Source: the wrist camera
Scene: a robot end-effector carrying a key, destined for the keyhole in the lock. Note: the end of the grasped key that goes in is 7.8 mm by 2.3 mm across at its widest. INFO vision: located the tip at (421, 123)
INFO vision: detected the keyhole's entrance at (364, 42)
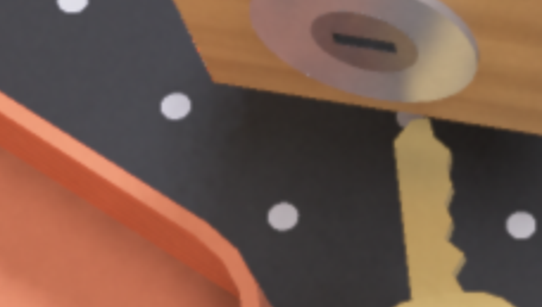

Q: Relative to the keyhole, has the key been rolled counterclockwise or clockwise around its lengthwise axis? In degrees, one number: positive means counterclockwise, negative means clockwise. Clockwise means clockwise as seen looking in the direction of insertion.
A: 4
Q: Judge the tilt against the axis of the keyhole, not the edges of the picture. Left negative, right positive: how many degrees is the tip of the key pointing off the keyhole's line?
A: -16°
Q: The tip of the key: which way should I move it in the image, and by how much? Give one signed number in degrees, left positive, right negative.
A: -16°
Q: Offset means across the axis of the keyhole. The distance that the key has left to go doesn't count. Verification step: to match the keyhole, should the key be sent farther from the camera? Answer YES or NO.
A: NO
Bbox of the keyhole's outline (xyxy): [331, 31, 397, 53]
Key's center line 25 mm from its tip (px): (440, 284)
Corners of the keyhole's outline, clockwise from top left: (331, 31), (395, 42), (397, 53), (334, 43)
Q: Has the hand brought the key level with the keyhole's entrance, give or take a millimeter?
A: Yes
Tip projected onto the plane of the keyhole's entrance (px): (422, 119)
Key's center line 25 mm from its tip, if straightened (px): (385, 283)
